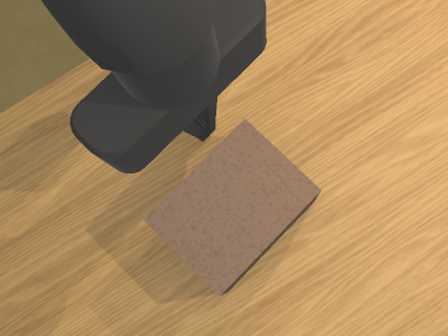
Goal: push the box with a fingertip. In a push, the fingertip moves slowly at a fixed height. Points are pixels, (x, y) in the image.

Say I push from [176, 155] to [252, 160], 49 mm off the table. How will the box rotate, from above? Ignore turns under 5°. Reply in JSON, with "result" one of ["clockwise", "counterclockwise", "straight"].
{"result": "clockwise"}
